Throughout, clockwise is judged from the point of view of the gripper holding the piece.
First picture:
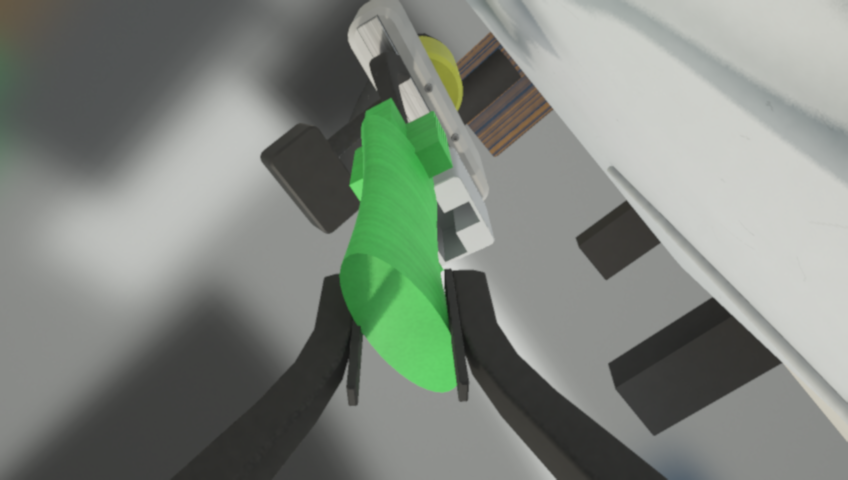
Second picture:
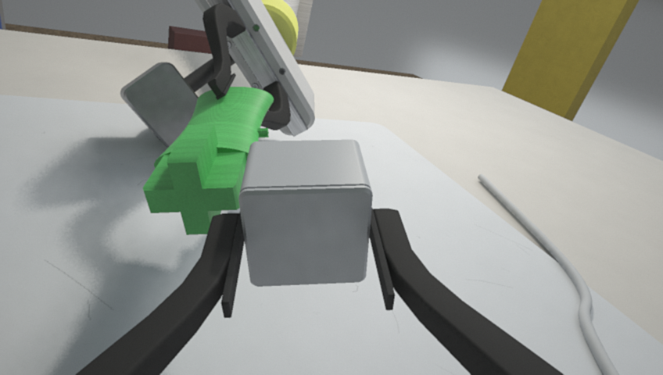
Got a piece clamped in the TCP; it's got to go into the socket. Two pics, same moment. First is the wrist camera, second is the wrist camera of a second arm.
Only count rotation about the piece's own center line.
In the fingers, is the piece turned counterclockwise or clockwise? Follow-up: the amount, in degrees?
Counterclockwise, 27°
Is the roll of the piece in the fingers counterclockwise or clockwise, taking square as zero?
Counterclockwise
